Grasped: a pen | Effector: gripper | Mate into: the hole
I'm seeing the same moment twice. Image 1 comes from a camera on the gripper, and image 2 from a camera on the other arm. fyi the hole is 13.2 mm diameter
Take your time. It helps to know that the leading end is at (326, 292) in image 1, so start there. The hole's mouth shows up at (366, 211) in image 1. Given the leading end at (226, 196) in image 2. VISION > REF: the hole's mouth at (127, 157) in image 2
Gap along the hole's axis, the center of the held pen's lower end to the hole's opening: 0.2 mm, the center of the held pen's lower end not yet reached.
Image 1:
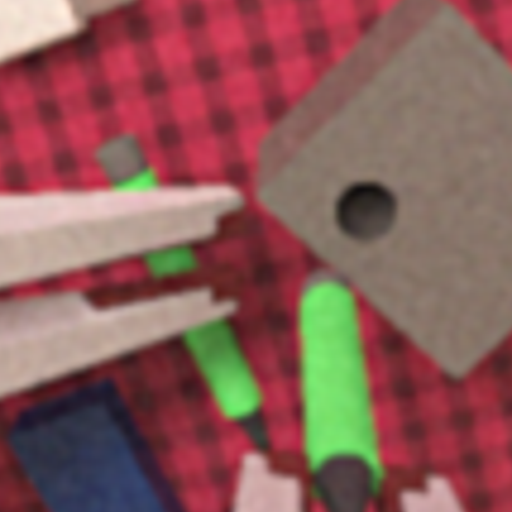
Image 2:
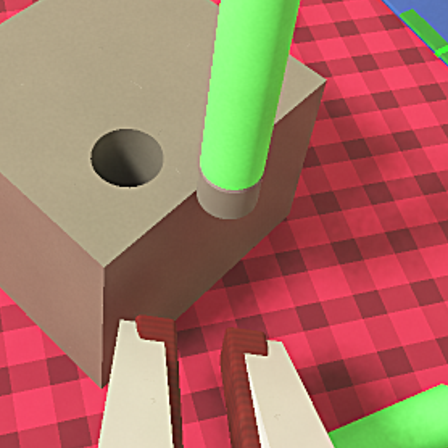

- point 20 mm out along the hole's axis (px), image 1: (373, 243)
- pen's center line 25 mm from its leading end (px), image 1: (331, 339)
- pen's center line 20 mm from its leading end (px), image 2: (238, 125)
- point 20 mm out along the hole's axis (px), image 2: (130, 83)
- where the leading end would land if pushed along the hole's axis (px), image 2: (226, 197)
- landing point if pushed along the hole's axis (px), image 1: (326, 291)
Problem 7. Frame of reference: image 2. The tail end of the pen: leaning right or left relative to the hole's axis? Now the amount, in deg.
0.6° left
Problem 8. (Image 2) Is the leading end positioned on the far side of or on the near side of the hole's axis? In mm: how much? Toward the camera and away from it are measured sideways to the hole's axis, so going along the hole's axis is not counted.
6.2 mm to the near side
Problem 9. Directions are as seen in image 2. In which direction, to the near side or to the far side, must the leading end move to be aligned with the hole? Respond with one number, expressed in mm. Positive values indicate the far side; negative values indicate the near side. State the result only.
6.2
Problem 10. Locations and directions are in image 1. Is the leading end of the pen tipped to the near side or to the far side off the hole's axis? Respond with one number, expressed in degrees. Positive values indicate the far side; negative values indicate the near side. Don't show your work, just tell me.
0.6
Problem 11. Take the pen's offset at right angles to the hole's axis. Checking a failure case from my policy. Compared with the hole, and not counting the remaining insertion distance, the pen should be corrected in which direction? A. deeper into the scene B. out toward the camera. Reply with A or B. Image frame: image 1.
B
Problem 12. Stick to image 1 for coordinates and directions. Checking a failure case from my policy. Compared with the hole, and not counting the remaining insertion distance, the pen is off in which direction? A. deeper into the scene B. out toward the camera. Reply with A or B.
A
